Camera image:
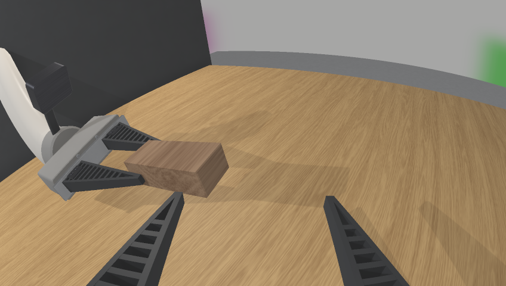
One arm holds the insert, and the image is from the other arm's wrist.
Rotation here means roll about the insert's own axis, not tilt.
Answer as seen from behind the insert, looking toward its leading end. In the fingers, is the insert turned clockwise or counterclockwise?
Counterclockwise
